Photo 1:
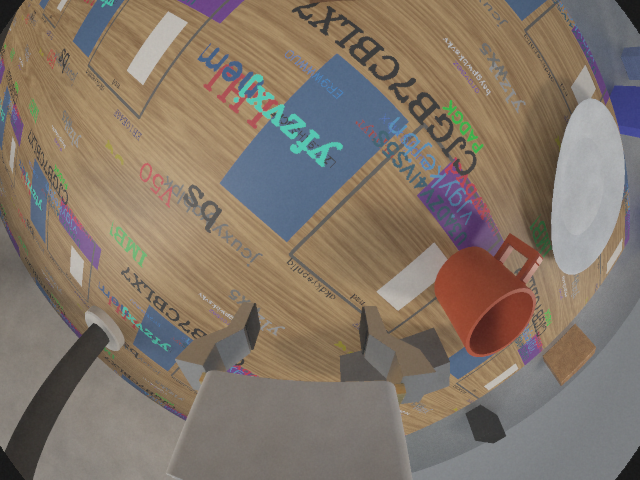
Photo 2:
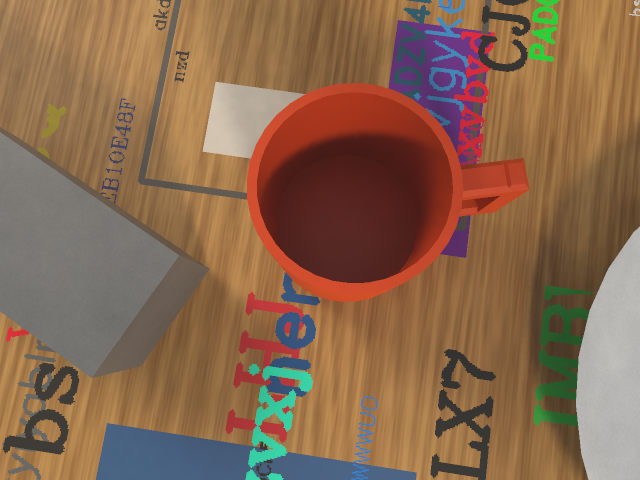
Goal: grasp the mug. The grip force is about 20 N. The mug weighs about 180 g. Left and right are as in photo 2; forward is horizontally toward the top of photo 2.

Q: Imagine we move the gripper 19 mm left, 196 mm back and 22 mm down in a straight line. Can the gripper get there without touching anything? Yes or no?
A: Yes
